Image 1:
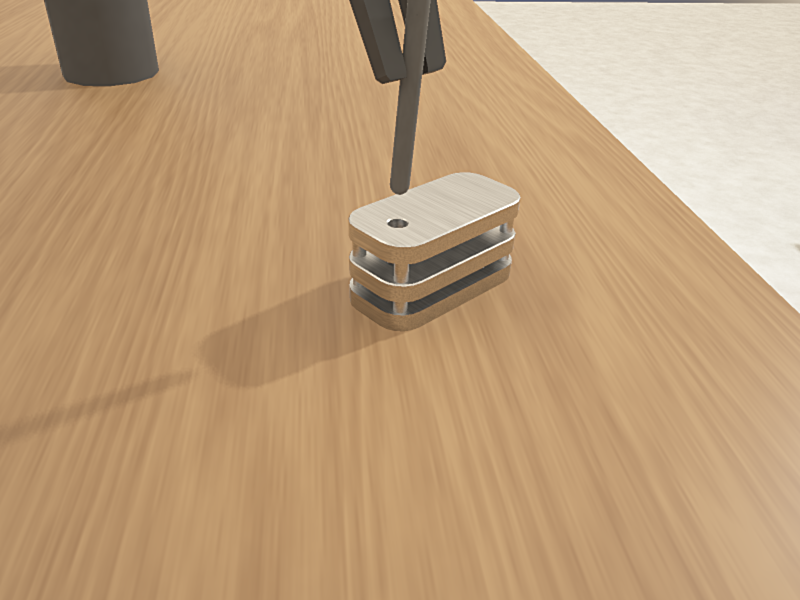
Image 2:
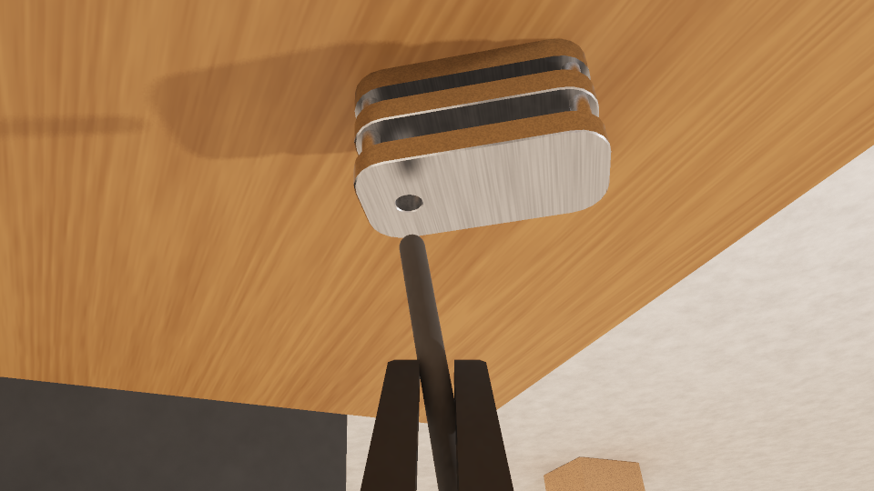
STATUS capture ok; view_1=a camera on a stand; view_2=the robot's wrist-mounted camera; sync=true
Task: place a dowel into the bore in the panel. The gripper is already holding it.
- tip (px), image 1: (398, 193)
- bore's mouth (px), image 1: (397, 222)
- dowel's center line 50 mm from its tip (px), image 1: (415, 34)
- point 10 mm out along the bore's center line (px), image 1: (398, 196)
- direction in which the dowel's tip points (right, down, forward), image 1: [-0.10, 0.86, 0.49]
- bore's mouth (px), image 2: (408, 203)
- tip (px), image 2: (410, 237)
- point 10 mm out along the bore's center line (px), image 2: (410, 234)
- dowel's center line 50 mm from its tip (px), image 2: (442, 421)
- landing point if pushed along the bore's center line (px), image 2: (408, 204)
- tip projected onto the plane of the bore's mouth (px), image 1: (397, 223)

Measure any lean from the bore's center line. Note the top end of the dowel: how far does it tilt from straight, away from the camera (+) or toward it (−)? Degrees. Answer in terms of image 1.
4°

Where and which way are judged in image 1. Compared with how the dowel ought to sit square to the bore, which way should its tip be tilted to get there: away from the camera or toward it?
Away from the camera

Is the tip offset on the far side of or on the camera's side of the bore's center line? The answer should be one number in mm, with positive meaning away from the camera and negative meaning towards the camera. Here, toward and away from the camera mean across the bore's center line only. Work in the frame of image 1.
0

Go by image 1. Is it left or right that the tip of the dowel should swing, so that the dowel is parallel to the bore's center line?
right

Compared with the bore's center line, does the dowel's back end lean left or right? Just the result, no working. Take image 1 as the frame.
right

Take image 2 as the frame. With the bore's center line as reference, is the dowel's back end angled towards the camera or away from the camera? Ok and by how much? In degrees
towards, 1 degree
